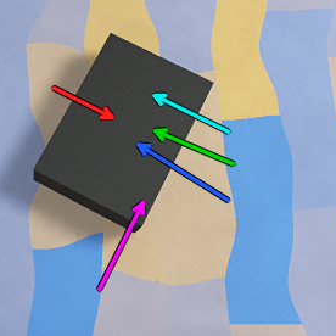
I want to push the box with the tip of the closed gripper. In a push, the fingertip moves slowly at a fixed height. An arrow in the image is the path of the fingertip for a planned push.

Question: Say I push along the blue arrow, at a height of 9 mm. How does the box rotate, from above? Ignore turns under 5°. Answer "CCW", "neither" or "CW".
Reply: neither
